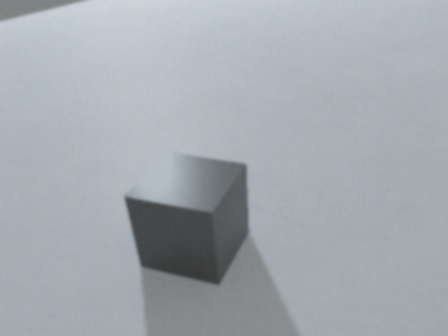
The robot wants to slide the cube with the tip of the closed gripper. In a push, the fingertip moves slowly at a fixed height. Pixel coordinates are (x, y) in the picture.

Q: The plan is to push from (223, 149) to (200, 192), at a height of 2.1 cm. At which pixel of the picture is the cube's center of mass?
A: (193, 215)

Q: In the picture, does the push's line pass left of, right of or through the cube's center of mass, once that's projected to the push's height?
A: Through it

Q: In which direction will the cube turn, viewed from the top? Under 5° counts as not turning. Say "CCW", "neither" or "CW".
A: neither
